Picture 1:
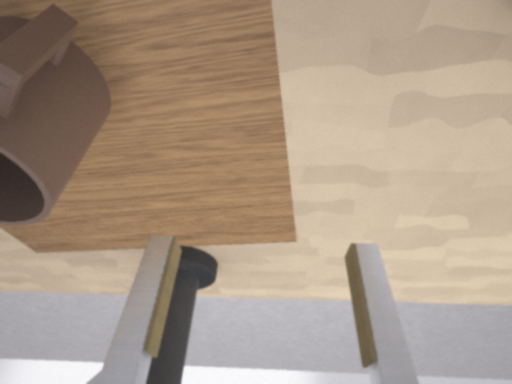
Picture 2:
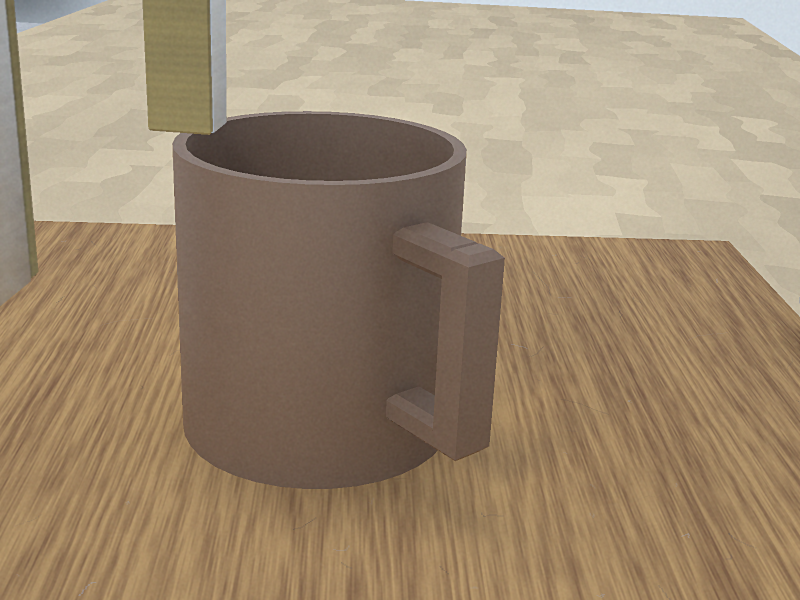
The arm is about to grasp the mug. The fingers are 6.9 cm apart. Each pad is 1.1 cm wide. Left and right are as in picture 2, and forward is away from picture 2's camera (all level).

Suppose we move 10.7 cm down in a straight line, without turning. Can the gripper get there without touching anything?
Yes
